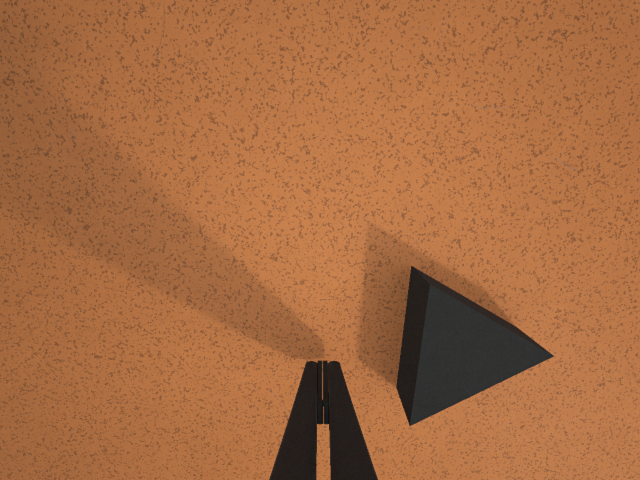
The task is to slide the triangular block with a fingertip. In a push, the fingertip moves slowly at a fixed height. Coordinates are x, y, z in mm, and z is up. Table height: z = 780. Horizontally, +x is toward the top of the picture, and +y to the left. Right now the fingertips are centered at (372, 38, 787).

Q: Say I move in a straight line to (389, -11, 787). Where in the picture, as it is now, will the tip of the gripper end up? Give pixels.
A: (425, 337)

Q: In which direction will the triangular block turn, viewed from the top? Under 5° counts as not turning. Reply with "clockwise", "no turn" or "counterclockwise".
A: no turn

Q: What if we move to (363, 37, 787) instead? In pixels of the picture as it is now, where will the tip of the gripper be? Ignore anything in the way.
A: (324, 384)
